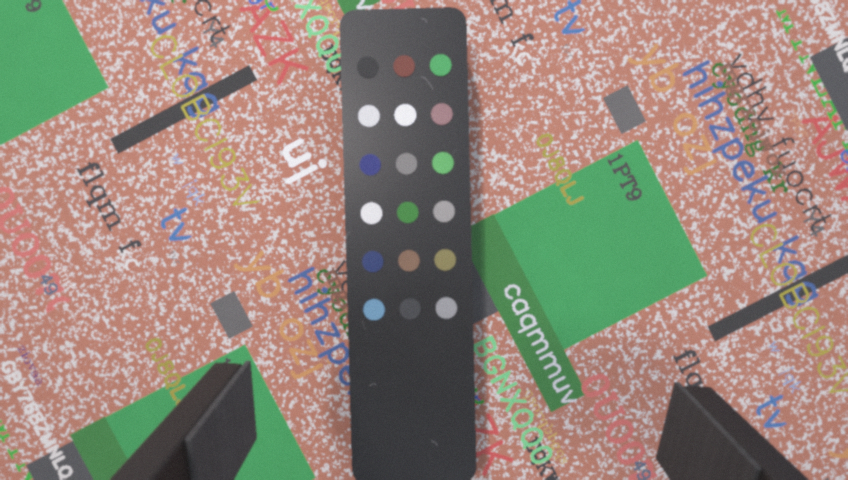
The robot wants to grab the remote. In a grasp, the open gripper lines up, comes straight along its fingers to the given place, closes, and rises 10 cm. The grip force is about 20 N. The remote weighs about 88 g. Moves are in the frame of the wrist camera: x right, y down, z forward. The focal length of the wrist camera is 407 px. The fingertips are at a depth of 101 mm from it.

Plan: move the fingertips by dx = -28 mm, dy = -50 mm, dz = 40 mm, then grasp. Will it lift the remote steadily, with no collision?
Yes

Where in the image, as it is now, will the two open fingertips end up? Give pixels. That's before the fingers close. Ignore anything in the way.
[220, 210] and [514, 224]

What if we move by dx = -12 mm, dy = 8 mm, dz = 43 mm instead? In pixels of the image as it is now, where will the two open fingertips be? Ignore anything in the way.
[272, 374] and [559, 388]

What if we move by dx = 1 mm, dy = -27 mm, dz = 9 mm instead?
[271, 286] and [647, 304]

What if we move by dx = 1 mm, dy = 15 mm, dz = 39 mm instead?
[304, 398] and [600, 412]

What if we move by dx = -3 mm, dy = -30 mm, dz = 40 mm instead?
[294, 269] and [589, 283]

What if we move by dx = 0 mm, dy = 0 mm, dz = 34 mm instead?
[297, 359] and [603, 374]

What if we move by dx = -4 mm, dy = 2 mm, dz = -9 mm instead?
[220, 424] and [669, 446]

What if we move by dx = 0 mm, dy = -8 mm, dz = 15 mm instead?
[276, 351] and [633, 368]
